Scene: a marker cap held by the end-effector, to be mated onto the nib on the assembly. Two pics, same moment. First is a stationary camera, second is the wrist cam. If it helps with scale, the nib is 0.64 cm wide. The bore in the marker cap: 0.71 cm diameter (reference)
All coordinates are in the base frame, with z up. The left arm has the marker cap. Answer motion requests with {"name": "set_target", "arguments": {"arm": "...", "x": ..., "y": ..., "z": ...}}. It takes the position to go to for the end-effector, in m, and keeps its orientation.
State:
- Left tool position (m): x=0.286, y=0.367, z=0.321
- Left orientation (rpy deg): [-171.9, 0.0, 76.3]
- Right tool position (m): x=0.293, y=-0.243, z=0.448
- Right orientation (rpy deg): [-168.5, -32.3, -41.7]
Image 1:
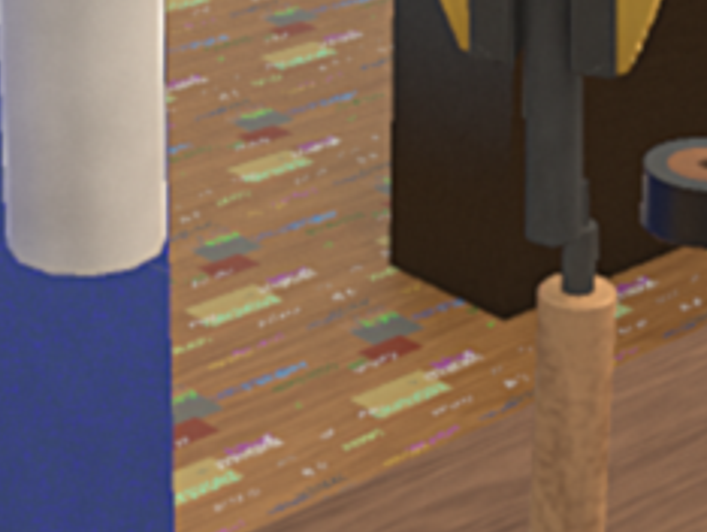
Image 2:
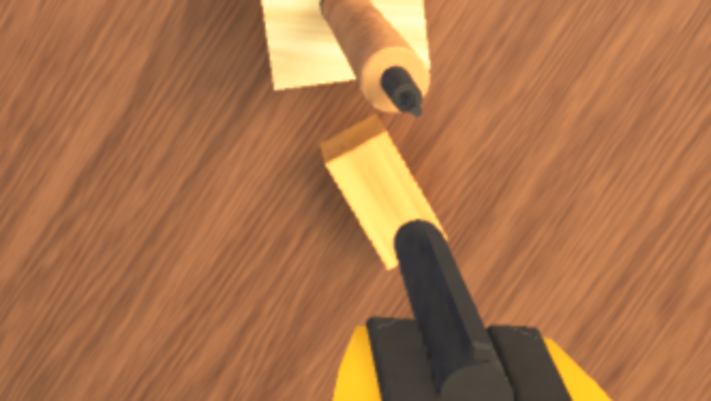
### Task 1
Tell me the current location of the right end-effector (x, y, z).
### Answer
x=0.293, y=-0.243, z=0.448
